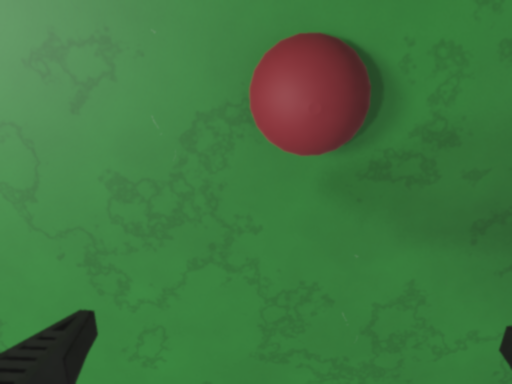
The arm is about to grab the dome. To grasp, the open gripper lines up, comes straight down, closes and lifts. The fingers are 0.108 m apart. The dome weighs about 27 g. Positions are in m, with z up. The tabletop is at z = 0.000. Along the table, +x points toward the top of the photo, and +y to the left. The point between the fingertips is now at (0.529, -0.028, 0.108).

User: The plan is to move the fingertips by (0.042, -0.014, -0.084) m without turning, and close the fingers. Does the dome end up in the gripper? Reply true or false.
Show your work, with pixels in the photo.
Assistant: Open fingertips: (191, 105) and (454, 113)
Their height above the table: 0.024 m
Way in: clear.
The fingers overlap it by 0.004 m from their tips.
They meet a corner or a slope.
That's too steep for friction to hold.
Answer: false
